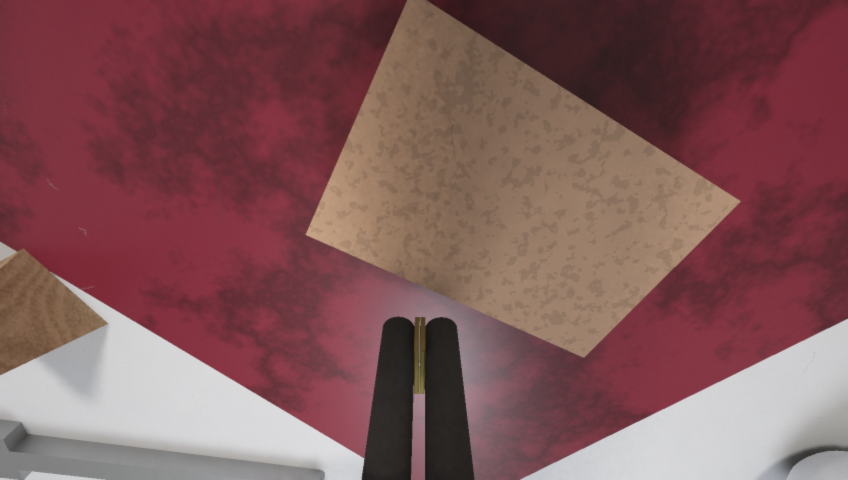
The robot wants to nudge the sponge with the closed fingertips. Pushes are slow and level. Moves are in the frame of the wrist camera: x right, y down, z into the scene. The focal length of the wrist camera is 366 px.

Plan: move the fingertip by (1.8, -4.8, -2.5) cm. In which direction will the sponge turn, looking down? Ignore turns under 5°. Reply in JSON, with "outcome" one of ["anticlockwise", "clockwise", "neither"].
{"outcome": "clockwise"}

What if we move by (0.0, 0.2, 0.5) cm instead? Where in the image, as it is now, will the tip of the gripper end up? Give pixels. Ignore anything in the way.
(419, 340)
